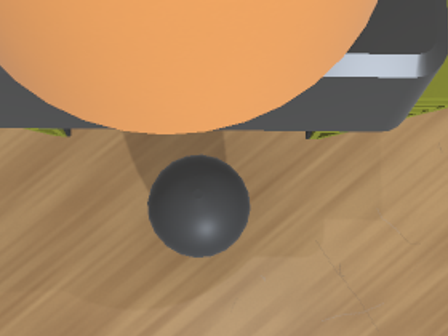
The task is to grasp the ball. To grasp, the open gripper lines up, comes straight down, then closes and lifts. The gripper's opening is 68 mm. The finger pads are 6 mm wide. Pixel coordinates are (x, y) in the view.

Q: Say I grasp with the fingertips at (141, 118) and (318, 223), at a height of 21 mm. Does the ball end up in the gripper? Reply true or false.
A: false
